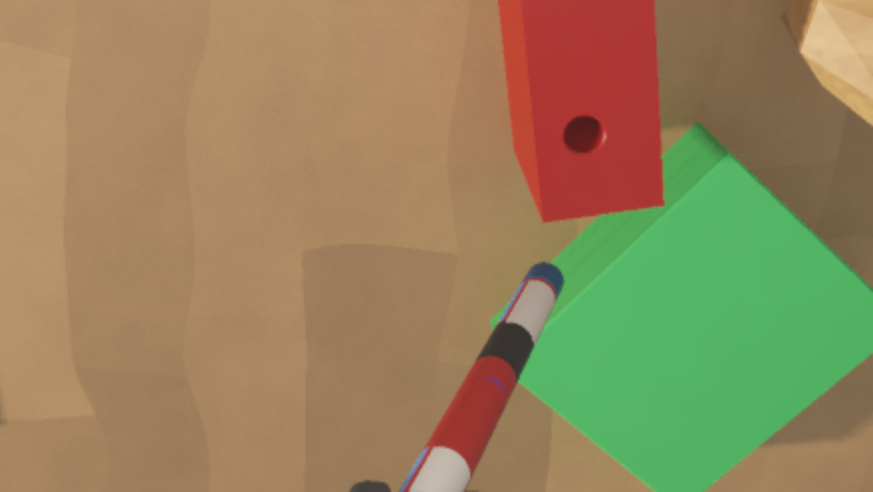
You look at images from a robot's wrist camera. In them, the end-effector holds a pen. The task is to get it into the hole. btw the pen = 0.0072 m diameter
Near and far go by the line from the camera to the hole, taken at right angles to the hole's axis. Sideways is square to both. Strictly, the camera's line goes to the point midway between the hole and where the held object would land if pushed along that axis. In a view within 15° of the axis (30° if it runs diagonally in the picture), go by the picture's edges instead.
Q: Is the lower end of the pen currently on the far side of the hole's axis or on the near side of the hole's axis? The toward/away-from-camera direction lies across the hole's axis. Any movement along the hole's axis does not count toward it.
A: far side
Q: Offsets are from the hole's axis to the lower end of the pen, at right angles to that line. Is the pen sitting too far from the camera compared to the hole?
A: Yes
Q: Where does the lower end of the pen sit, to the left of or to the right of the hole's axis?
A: left
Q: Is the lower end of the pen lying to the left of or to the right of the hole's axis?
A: left
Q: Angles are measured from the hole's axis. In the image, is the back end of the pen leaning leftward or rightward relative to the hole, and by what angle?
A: Leftward, 15°
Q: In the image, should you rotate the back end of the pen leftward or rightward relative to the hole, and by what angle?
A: Rightward, 15°
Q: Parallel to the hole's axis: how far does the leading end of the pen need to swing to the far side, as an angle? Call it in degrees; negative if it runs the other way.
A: -12
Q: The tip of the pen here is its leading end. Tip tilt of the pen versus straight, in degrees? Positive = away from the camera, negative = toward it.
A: +12°
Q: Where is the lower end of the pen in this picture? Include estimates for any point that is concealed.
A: (546, 278)
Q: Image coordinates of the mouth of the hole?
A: (584, 135)
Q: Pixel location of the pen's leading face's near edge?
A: (541, 266)
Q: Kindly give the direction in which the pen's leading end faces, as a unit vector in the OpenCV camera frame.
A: [0.33, -0.30, 0.89]
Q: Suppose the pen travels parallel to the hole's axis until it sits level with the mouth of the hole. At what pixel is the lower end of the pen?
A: (531, 237)
